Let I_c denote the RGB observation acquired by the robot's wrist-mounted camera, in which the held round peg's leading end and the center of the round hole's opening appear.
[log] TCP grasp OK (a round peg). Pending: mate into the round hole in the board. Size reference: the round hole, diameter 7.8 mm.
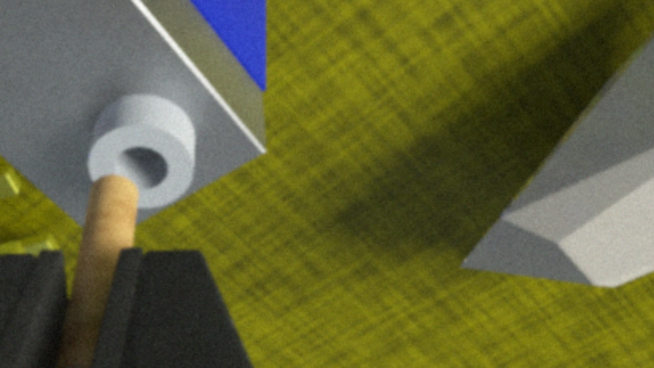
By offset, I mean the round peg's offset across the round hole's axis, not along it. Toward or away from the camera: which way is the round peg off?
Toward the camera
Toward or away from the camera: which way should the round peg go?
Away from the camera
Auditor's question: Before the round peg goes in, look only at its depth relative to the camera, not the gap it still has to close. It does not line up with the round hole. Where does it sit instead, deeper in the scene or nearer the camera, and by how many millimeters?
Nearer the camera, 9 mm
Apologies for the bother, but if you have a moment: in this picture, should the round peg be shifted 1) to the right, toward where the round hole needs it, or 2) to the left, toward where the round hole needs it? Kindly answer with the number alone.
1
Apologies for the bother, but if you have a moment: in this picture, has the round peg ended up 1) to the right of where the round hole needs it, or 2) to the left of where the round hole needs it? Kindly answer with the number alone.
2
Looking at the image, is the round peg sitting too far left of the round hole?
Yes
